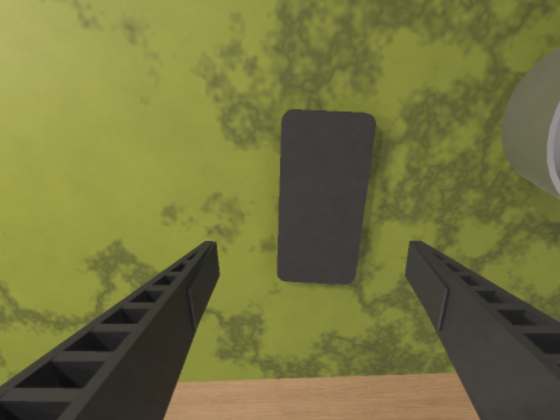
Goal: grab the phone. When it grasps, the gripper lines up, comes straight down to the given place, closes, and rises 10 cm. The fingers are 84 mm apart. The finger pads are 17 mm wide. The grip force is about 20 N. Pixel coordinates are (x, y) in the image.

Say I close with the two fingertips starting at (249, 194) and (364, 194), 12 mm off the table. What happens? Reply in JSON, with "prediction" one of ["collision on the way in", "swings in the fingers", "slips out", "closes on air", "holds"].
{"prediction": "closes on air"}
